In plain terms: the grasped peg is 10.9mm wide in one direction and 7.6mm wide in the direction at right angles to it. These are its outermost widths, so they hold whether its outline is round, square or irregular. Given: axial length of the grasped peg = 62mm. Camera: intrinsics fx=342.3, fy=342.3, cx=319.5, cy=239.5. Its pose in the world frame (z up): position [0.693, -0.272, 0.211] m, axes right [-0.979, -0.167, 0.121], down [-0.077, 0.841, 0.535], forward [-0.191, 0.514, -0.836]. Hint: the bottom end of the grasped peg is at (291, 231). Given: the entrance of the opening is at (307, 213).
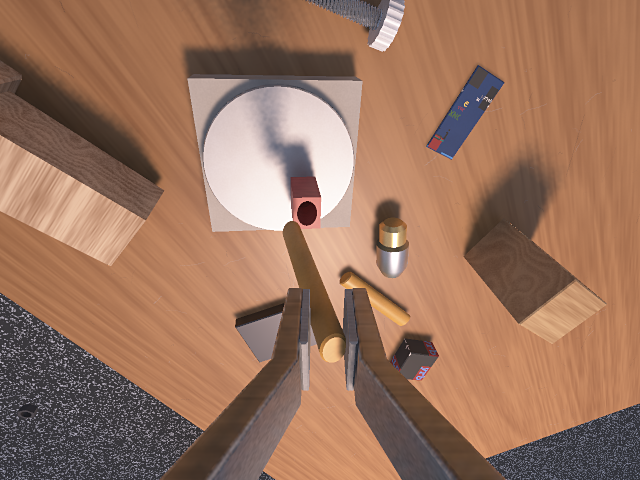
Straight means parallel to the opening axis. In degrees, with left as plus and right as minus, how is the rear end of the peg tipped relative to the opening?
-7°
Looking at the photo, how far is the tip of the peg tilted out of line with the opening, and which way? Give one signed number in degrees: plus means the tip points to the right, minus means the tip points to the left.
-7°
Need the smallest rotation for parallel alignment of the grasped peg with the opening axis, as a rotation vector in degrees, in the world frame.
[-2, 7, 0]
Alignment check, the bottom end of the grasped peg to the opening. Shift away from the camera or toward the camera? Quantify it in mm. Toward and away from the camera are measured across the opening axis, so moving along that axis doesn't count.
Toward, 2.6 mm
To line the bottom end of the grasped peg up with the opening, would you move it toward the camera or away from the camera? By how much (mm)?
Toward, 2.6 mm
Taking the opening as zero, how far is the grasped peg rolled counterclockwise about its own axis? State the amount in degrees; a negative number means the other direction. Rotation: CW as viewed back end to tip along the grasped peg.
2
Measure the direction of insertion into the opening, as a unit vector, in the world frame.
[0.00, 0.00, -1.00]
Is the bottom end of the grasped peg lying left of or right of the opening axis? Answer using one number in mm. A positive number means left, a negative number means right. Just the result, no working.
7.5
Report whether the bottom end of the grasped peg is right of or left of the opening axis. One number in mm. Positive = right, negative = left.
-7.5
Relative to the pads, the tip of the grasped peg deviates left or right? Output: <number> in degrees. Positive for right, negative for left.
-14
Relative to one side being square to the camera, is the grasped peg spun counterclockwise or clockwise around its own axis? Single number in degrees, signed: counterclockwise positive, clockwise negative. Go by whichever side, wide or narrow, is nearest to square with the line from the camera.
-14
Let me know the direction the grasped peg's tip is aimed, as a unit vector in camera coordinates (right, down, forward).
[-0.25, -0.51, 0.82]
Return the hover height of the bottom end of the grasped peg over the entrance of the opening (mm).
8.7 mm
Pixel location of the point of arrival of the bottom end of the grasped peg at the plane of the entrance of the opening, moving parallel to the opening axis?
(290, 221)
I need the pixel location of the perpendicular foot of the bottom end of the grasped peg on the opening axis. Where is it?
(309, 223)
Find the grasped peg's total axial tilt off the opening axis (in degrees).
7°
